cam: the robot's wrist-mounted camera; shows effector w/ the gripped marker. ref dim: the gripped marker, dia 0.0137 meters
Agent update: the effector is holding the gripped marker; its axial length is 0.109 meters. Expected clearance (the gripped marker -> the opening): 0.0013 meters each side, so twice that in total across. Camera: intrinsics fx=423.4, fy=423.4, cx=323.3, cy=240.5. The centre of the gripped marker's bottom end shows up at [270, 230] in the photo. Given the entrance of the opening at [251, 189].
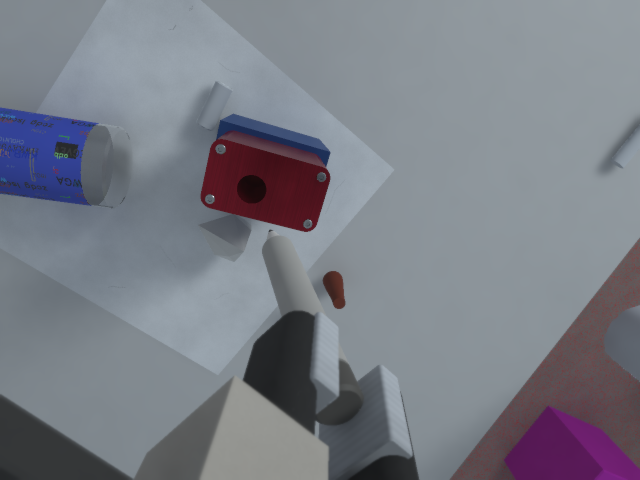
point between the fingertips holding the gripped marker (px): [328, 370]
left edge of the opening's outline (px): [236, 189]
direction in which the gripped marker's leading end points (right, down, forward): [-0.27, -0.43, 0.86]

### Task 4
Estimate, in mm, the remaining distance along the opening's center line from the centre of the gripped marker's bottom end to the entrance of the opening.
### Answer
Unclear when looking along the axis: roughly 25 to 50 mm. A side view would help.
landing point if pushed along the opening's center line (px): [271, 206]
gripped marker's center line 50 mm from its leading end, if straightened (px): [267, 273]
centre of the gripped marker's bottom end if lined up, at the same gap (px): [245, 210]

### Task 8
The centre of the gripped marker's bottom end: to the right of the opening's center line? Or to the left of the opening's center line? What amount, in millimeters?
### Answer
right, 10.7 mm

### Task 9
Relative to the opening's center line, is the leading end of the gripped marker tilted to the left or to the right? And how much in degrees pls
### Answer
left, 9.7°

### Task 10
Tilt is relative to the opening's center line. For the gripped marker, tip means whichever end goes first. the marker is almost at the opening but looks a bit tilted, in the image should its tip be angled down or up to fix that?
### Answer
its tip should be angled down.

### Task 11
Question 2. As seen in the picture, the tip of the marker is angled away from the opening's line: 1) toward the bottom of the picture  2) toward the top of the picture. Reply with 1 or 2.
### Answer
2

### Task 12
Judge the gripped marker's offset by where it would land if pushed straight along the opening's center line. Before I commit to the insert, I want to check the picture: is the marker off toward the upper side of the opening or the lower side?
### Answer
It's off toward the lower side in the picture.

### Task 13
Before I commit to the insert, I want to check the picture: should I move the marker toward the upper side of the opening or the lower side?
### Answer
Move it toward the upper side in the picture.
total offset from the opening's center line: 14.7 mm
